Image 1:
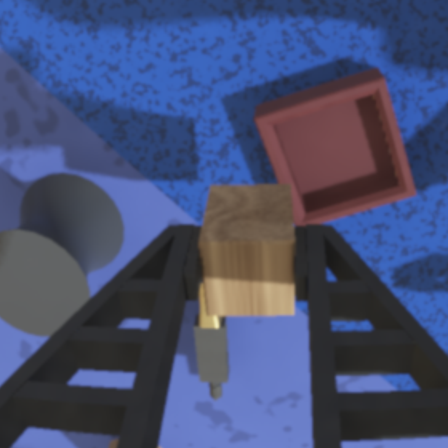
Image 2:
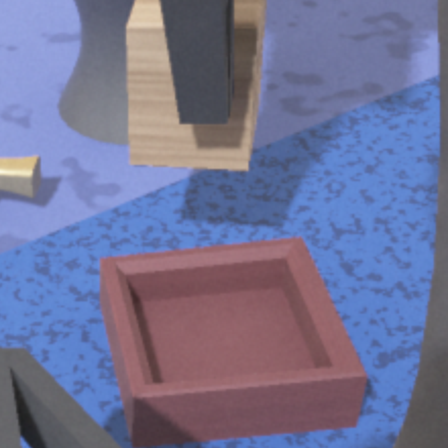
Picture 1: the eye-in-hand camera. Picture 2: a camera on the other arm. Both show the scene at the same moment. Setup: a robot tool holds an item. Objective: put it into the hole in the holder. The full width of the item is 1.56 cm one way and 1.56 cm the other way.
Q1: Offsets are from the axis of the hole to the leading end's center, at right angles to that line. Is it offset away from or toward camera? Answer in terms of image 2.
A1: Away
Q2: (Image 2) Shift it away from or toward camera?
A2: Toward
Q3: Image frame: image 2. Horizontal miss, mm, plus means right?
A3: -5.4 mm
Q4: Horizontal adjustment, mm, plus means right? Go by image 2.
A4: 5.4 mm
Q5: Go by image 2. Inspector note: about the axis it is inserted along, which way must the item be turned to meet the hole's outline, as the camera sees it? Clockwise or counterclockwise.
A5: counterclockwise
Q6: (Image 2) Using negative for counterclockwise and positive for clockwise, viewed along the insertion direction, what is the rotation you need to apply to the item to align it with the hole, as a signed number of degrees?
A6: -19°
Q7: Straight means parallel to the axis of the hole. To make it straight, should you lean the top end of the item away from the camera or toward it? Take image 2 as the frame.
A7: away
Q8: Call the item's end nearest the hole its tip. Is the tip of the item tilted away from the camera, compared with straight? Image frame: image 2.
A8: Yes
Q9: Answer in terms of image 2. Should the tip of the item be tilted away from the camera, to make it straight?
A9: No
